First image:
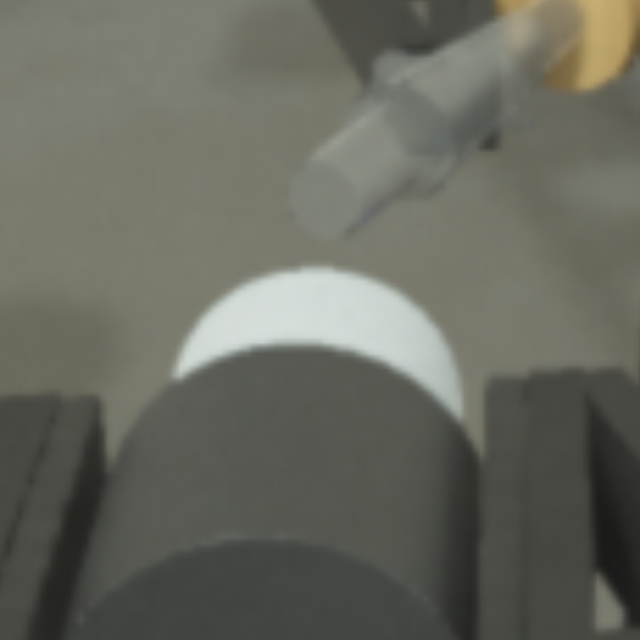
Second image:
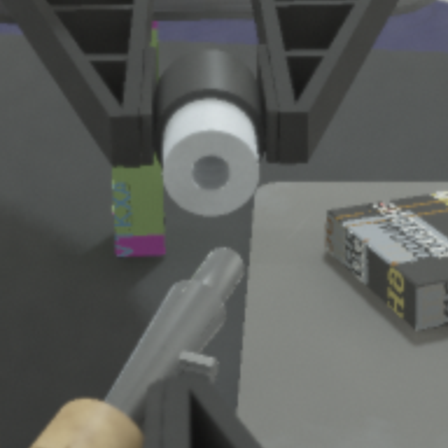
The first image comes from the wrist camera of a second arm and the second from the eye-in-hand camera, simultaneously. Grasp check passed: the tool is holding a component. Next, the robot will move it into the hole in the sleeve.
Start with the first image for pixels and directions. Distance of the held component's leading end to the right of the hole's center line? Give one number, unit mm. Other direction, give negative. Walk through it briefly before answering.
Tip at (324, 200), hole at (317, 403)
Gap along the axis ≈ 21.6 mm
Pushed straight in, it lands at (287, 406)
Its miss has a component of 29.2 px left
Scale that way ≈ 23.21 px/mm
Offset = 29.2 / 23.21 = 1.3 mm
=> -1.3

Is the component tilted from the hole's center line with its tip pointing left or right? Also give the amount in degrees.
left, 24 deg

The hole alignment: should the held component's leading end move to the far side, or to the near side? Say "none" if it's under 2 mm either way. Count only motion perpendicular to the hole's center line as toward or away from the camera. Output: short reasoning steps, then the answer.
The first image: tip at (324, 200), hole at (317, 403)
The second image: tip at (226, 263), hole at (211, 173)
Let g be the gap along the axis, d the offset away from the first image's camera, and s the offset to the right in the first image
s ≈ -1.3 mm
In the first image it looks 9.9 mm out along the axis: 0.47 g - 0.88 d - 0.01 s = 9.9
In the second image it looks 10.1 mm out along the axis: 0.46 g + 0.87 d + 0.17 s = 10.1
Solving: g = 21.7 mm, d = 0.4 mm
=> none

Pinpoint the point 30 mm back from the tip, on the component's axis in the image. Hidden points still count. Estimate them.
(558, 19)

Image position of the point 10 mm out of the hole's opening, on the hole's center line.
(333, 299)

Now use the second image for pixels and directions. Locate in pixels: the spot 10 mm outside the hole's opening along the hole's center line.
(212, 211)

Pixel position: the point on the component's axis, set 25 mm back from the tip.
(128, 404)

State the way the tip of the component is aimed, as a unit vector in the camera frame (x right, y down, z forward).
[0.39, -0.40, 0.83]

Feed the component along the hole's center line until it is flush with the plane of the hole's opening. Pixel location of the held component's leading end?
(221, 173)

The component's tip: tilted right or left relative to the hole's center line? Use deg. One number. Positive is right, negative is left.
24

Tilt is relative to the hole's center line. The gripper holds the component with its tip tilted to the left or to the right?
The tip is tilted to the right.

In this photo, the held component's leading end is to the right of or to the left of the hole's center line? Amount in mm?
right, 1.3 mm

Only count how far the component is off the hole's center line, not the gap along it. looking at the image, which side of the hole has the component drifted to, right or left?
right
